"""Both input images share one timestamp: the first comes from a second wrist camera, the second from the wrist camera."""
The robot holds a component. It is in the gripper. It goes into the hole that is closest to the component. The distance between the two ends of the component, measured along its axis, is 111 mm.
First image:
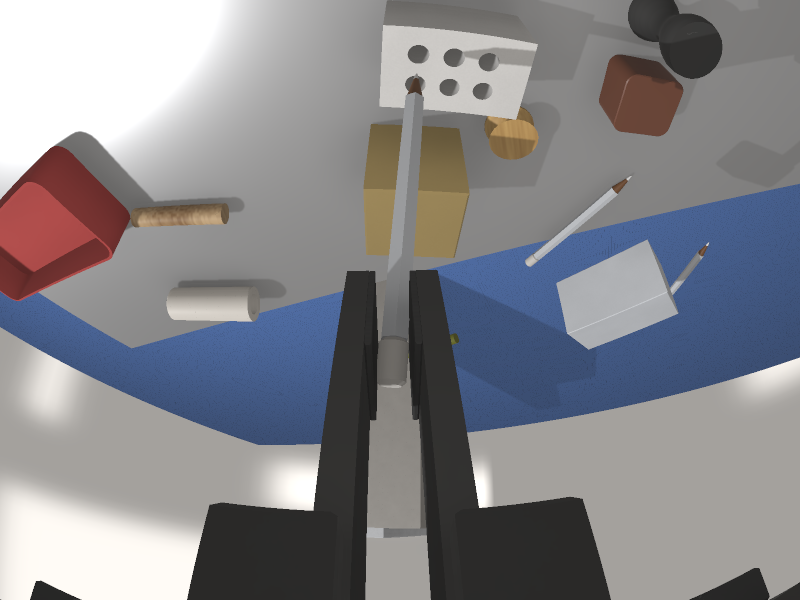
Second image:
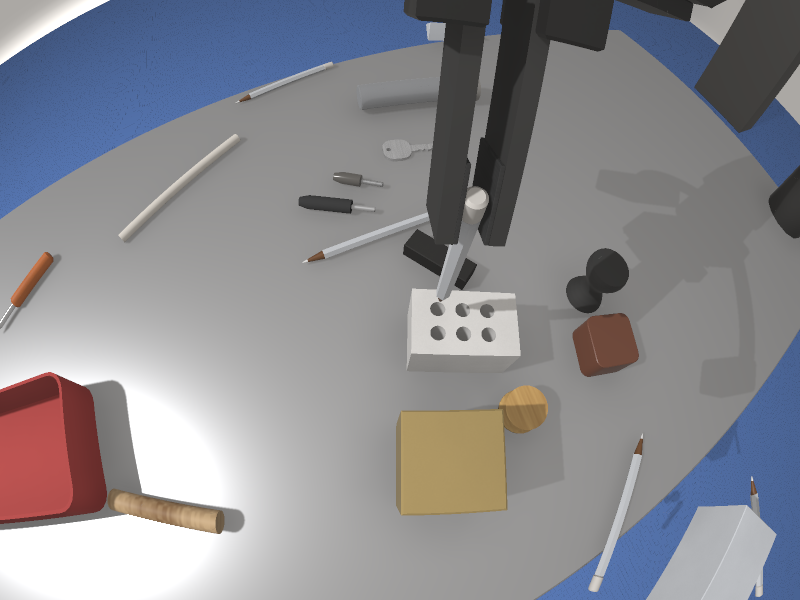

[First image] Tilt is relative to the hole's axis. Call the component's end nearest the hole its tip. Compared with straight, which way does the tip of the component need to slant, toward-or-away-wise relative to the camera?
Away from the camera
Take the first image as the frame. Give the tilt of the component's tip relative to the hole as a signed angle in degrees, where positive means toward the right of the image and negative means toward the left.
+4°
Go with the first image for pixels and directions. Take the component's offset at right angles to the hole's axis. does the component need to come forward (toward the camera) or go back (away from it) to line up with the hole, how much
forward, 2 mm
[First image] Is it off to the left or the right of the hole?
left
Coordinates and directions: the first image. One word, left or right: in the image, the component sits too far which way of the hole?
left
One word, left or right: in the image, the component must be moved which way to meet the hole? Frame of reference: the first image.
right
